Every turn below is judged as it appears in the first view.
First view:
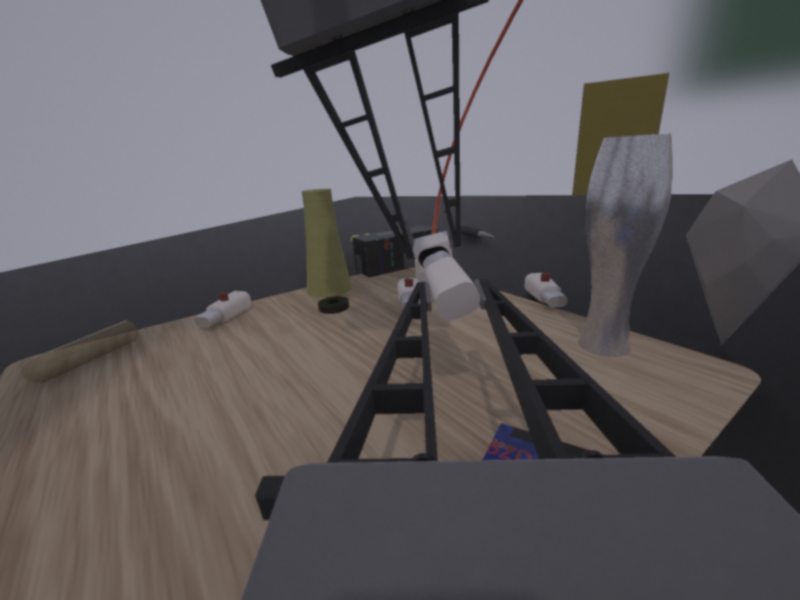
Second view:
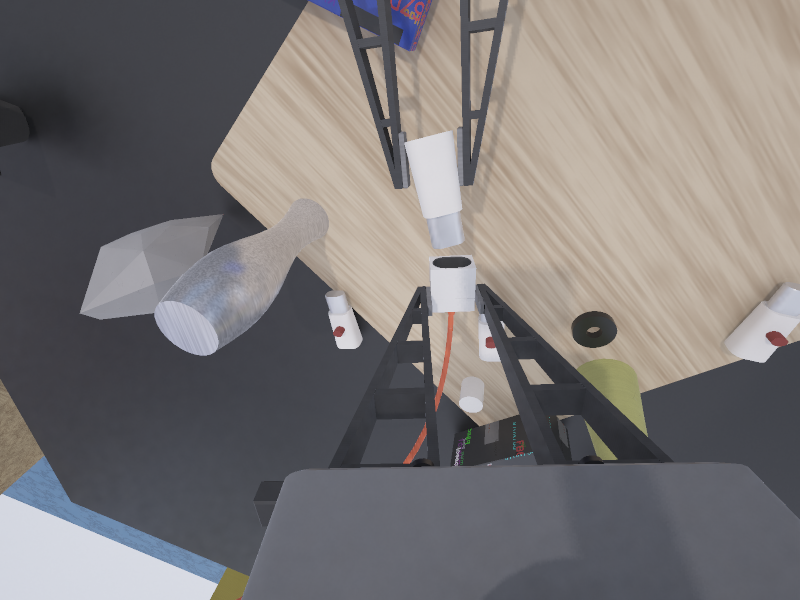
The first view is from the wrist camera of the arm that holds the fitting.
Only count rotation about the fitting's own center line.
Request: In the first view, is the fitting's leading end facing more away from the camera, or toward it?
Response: Away

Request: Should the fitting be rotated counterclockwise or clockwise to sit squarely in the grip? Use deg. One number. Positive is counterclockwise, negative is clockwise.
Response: -21
